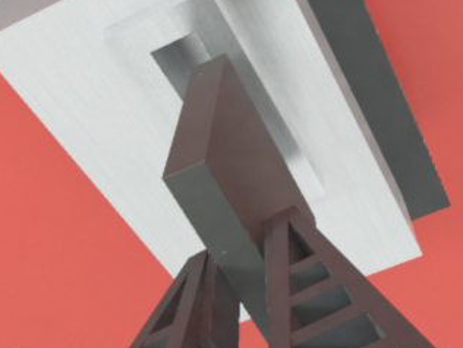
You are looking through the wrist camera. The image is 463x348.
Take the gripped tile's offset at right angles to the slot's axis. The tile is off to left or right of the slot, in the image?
Right
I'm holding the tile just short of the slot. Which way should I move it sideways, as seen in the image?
Left.
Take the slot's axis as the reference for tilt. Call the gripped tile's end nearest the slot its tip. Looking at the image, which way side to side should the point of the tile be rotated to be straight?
Left
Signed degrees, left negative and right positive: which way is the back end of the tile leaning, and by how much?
-5.6°
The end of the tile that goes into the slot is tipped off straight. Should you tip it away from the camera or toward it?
toward
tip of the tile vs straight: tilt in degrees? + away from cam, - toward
+10.2°
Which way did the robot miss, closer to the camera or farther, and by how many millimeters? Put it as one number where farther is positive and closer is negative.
+1.8 mm
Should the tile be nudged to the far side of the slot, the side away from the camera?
No
